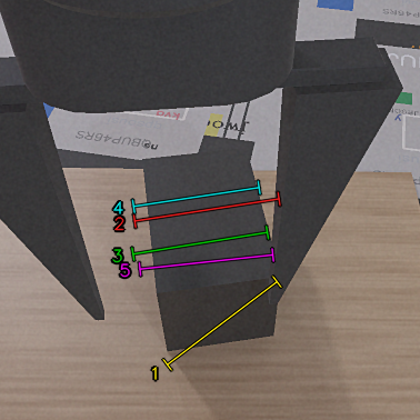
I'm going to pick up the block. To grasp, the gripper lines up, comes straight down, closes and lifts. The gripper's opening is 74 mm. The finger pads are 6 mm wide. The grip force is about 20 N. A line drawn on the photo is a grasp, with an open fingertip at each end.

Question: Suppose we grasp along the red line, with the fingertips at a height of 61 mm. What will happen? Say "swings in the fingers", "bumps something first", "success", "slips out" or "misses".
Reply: misses
